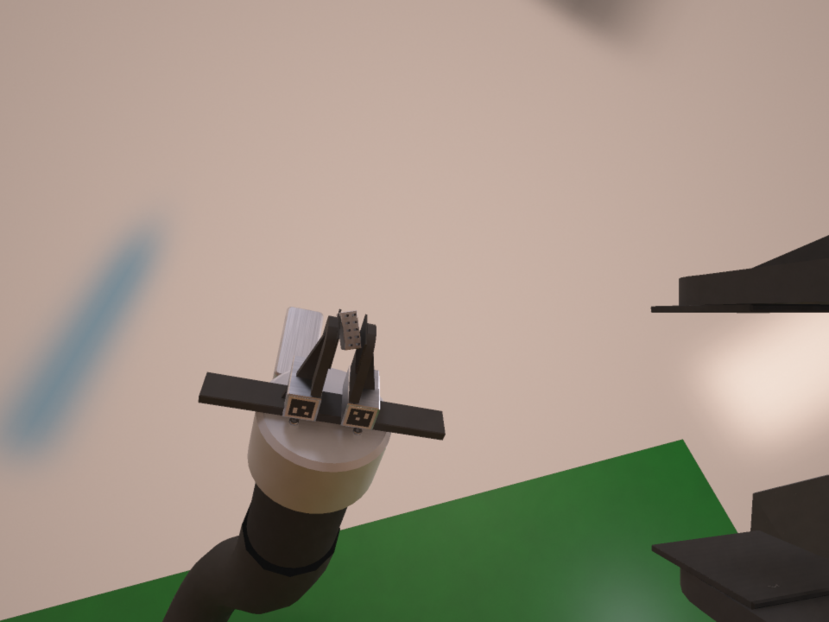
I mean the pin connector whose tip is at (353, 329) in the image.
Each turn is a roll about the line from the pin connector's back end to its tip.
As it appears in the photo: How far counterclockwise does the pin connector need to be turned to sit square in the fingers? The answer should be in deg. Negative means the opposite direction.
-19
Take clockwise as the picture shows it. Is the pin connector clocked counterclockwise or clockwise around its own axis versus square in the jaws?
Counterclockwise
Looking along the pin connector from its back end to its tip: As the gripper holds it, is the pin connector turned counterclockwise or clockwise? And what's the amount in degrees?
Clockwise, 19°
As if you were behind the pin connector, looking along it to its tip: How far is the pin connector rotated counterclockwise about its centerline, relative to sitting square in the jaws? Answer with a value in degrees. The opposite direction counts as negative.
-19
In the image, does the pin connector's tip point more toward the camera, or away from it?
Toward
